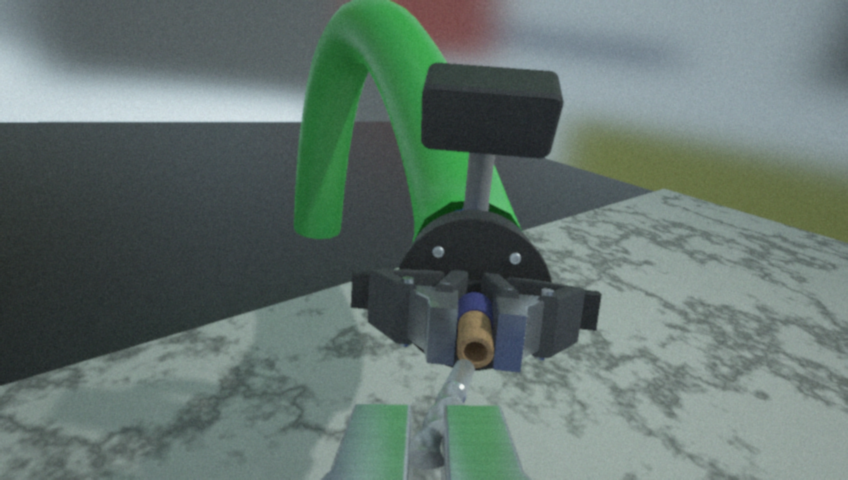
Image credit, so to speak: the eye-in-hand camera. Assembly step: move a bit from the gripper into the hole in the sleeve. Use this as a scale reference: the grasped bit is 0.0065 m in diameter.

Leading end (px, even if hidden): (464, 369)
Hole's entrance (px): (475, 352)
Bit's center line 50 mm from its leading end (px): (444, 415)
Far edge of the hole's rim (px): (475, 363)
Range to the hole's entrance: 15.7 cm
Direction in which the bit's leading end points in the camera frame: [0.17, 0.09, 0.98]
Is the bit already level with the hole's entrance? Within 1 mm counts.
No
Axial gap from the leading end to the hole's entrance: 9.9 mm
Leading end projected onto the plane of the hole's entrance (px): (464, 352)
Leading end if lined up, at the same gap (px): (476, 369)
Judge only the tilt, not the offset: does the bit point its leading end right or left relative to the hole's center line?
Right
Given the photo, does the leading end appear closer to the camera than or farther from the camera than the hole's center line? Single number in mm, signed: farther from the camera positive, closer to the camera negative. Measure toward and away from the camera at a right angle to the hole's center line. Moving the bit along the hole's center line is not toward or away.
0.1
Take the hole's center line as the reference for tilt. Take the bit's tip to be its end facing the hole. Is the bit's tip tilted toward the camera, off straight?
No.
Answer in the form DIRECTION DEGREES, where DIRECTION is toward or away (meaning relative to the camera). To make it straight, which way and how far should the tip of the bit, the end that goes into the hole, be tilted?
toward 22
